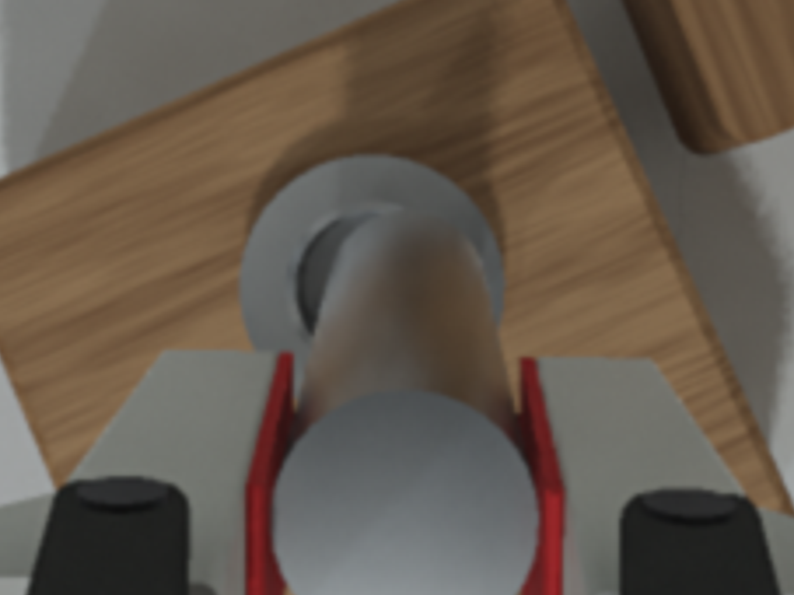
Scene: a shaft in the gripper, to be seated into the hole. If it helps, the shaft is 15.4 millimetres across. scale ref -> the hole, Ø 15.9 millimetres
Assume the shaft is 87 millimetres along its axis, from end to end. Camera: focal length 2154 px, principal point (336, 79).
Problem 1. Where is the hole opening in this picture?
(371, 288)

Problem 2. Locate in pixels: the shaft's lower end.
(407, 288)

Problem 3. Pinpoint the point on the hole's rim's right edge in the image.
(449, 288)

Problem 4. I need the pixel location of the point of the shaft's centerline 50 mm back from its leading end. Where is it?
(405, 391)

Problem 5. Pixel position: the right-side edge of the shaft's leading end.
(485, 288)

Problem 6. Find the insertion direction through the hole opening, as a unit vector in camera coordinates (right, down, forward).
[0.03, 0.07, 1.00]

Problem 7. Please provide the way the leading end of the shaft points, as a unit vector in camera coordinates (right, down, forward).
[0.03, -0.06, 1.00]

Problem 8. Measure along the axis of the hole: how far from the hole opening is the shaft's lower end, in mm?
Unclear from nearly end-on: roughly 0 to 12 mm. A look from the side would settle it.

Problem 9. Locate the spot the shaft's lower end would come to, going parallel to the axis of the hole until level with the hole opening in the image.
(407, 286)

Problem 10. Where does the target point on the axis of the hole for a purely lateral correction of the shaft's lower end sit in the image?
(370, 289)

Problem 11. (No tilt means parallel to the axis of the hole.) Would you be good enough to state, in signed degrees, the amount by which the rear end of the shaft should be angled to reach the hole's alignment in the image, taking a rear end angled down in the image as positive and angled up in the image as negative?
-8°

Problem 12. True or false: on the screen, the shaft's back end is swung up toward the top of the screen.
False

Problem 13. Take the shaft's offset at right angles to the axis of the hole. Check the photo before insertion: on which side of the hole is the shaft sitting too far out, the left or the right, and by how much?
The right, 3.6 mm

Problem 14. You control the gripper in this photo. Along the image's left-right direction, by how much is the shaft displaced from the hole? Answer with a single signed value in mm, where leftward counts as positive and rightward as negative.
-3.6 mm

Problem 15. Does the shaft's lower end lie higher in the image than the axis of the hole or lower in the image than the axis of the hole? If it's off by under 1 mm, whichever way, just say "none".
none

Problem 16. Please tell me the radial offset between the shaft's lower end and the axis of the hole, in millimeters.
3.6 mm
